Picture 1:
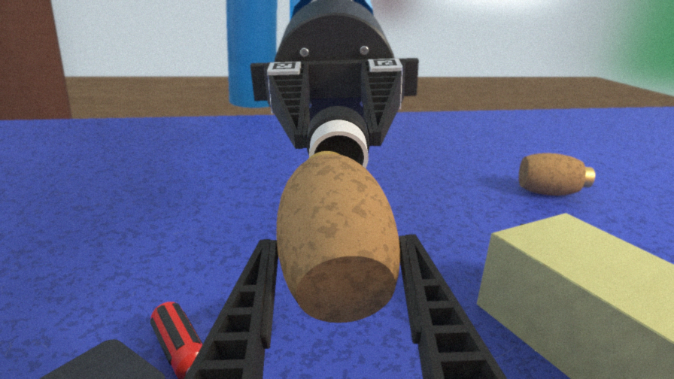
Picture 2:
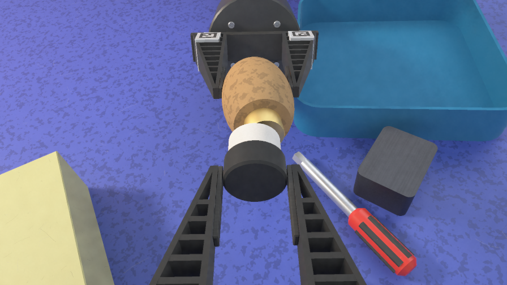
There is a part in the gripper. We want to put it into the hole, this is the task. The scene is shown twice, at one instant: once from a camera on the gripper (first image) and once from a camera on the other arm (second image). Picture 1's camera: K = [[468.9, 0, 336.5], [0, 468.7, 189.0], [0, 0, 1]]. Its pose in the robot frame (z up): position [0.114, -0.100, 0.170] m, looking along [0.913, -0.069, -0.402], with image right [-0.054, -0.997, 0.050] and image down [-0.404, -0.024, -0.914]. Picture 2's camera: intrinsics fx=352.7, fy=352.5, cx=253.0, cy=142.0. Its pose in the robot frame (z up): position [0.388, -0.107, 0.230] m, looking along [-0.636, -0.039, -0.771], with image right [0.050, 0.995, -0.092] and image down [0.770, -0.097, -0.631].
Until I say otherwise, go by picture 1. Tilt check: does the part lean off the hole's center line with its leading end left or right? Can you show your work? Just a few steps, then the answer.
Leading end at [325, 170]
50 mm back along its center line: [341, 266]
If it were straight, that would be at [325, 251]
The difference has a component of 16.5 px right
At about 3.39 px/mm, that's 16.5 / 3.39 = 4.9 mm
Its back end leans asin(4.9 / 50) = 6° that way, so its leading end points left
Answer: left

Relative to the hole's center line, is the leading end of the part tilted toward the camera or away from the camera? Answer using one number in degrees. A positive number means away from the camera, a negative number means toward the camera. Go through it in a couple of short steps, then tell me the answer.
Leading end at [325, 170]
50 mm back along its center line: [341, 266]
If it were straight, that would be at [325, 251]
The difference has a component of 17.1 px away from the camera
At about 2.67 px/mm, that's 17.1 / 2.67 = 6.4 mm
Its back end leans asin(6.4 / 50) = 7° that way, so its leading end points toward the camera
Answer: -7

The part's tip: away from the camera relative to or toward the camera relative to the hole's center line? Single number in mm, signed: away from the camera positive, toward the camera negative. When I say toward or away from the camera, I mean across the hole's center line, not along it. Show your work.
Picture 1: leading end at [325, 170], hole at [338, 158]
Picture 2: leading end at [265, 136], hole at [254, 142]
Let g be the gap along the axis, d the offset away from picture 1's camera, and s the offset to the right in picture 1
s ≈ -5.2 mm
In picture 1 it looks 4.4 mm out along the axis: 0.45 g + 0.89 d + 0.03 s = 4.4
In picture 2 it looks 2.7 mm out along the axis: 0.7 g - 0.72 d - 0.01 s = 2.7
Solving: g = 6.0 mm, d = 2.1 mm
Answer: 2.1
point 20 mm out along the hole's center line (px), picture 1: [339, 183]
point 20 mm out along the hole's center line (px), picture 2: [253, 114]
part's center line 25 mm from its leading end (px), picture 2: [259, 108]
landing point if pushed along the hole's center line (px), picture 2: [265, 145]
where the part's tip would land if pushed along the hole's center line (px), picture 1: [325, 163]

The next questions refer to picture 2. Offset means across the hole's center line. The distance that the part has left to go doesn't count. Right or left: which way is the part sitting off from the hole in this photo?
right

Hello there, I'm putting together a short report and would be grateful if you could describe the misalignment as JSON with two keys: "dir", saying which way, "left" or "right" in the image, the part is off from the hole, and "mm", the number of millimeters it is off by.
{"dir": "right", "mm": 5.1}
